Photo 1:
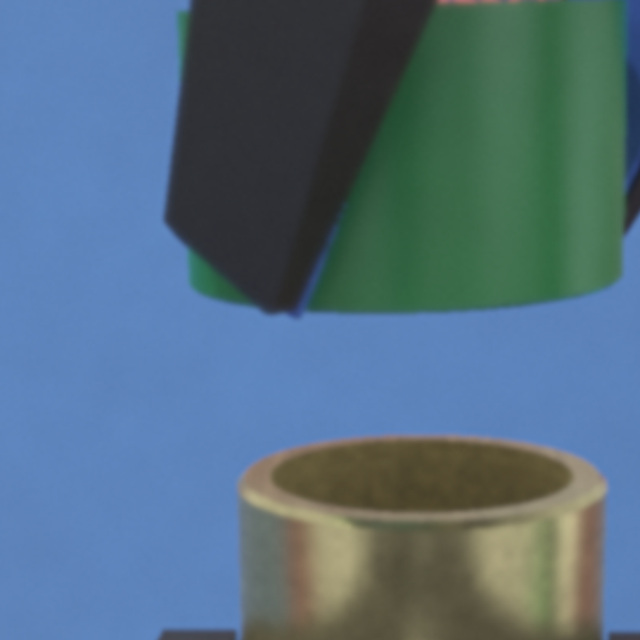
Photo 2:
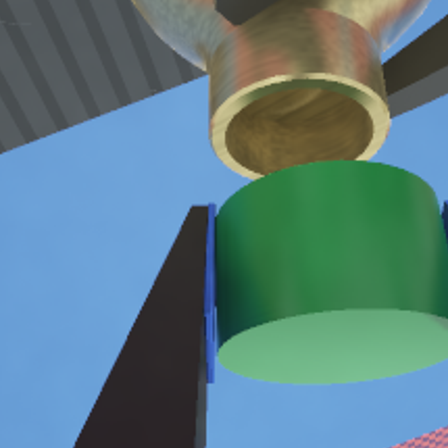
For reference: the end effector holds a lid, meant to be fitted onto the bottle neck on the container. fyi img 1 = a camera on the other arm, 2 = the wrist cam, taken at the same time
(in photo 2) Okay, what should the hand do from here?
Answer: Shift the lid 3.1 mm left. Then guide it straight on.
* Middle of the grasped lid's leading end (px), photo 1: (404, 278)
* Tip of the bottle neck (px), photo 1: (420, 473)
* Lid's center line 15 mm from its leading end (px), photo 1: (401, 92)
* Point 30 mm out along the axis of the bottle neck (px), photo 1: (420, 118)
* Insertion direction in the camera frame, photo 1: [0.01, 0.97, 0.23]
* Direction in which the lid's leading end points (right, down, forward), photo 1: [0.03, 0.97, 0.24]
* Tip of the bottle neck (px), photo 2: (298, 138)
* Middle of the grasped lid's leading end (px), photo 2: (324, 221)
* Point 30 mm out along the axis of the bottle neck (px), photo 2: (310, 297)
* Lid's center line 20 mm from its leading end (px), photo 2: (338, 341)
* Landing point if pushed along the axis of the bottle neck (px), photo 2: (316, 135)
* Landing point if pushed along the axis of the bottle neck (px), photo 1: (404, 481)

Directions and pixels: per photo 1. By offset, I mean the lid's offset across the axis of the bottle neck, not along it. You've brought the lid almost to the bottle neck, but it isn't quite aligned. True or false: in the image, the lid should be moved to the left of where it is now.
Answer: False

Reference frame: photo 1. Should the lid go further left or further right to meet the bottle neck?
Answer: right
